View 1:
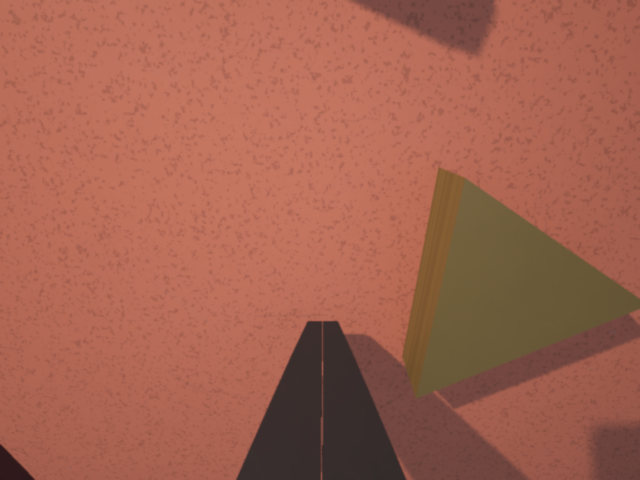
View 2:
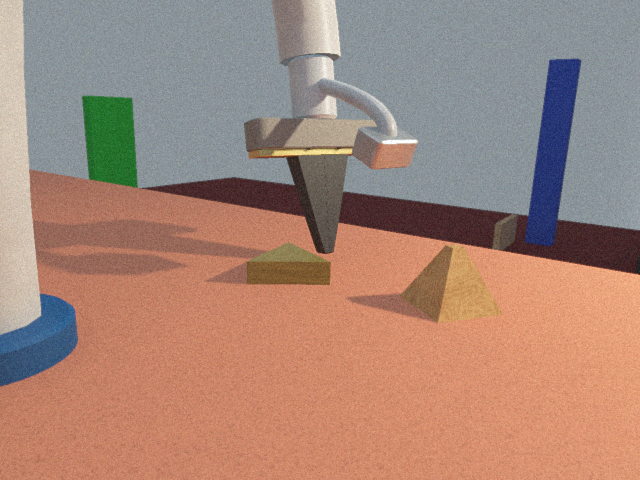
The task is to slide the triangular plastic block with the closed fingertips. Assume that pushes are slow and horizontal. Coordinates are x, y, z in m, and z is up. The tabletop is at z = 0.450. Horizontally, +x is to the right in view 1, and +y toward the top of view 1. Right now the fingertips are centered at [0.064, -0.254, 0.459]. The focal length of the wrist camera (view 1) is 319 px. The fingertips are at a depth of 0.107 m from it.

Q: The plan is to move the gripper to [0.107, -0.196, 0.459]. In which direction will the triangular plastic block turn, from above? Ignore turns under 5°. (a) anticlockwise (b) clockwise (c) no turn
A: b

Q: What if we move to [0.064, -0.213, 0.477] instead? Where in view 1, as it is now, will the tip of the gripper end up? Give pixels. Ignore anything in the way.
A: [322, 236]
